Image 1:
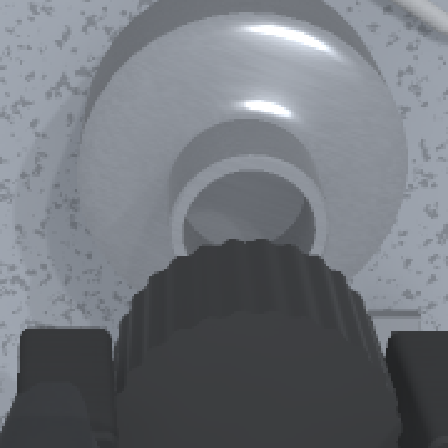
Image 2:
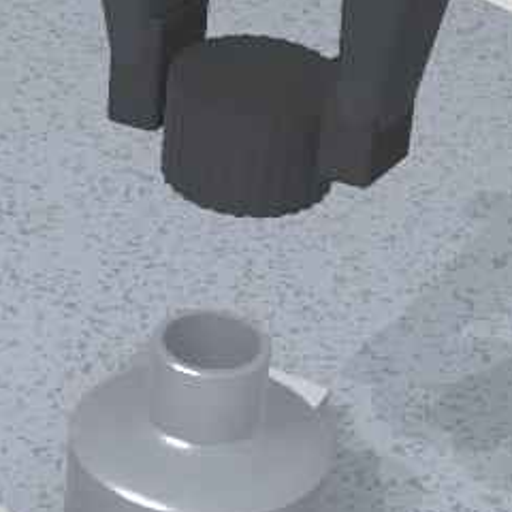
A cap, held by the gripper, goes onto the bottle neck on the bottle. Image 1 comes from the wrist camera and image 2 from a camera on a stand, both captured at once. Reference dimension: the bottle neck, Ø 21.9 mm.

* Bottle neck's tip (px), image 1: (248, 232)
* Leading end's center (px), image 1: (244, 358)
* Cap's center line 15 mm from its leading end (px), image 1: (251, 425)
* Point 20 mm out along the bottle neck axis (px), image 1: (258, 296)
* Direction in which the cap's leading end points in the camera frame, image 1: [0.10, -0.45, 0.89]
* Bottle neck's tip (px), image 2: (211, 341)
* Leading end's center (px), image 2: (246, 172)
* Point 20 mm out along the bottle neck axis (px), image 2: (222, 245)
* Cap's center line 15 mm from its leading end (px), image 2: (255, 93)
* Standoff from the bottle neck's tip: 35.2 mm
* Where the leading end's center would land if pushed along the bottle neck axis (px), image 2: (225, 344)
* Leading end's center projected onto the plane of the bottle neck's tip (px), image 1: (229, 235)
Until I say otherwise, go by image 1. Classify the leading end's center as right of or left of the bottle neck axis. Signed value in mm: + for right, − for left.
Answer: -2.6
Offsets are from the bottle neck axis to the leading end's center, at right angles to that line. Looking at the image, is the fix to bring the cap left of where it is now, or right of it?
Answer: The fix is to bring it right.
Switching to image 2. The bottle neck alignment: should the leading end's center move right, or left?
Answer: Left
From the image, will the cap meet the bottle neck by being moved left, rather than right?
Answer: Yes
